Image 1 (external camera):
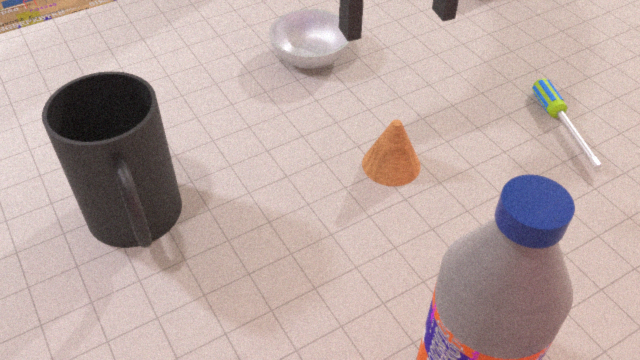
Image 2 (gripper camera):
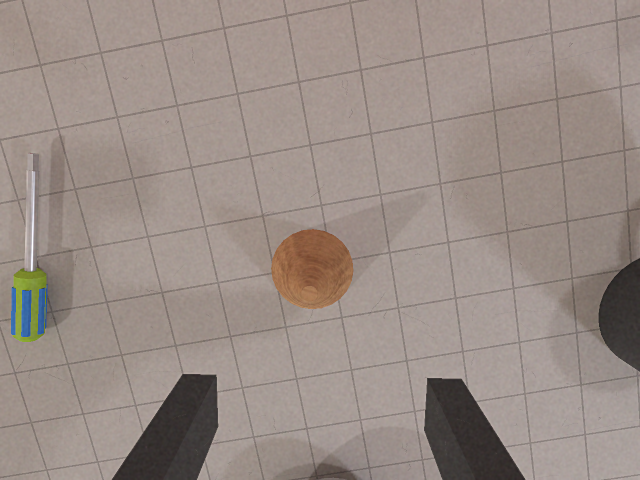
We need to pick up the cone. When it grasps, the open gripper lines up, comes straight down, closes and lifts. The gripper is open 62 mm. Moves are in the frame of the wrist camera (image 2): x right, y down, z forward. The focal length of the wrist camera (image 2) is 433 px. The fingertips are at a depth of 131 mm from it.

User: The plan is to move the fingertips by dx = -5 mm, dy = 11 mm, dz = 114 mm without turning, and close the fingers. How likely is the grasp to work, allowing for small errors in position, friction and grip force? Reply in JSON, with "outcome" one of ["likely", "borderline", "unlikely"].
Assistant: {"outcome": "unlikely"}
